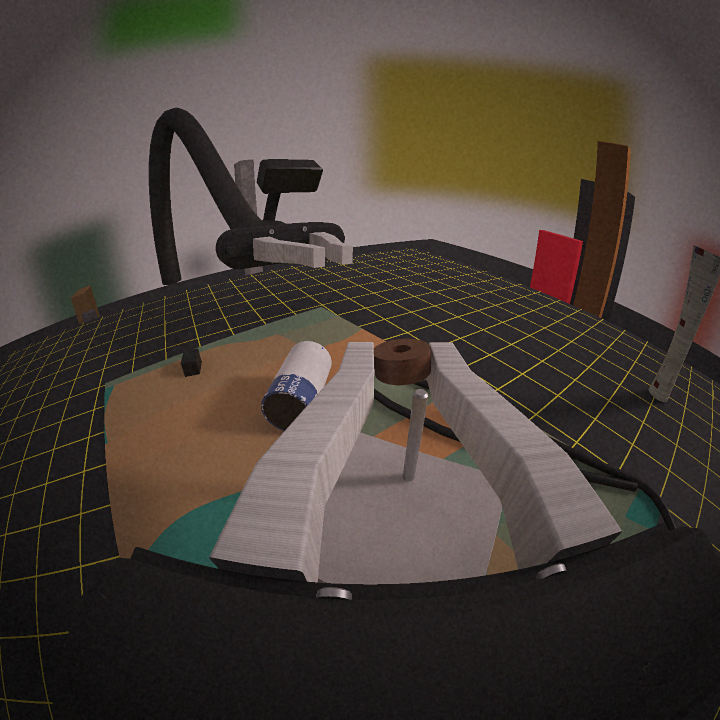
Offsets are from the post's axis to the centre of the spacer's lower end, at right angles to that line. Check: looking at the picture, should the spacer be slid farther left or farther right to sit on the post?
Farther right
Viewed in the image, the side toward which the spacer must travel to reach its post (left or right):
Right
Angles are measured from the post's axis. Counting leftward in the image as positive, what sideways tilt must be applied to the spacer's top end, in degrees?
-9°
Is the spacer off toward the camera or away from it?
toward
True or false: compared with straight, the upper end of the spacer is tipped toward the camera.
False
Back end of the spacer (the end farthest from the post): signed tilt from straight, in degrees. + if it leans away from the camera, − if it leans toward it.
7°
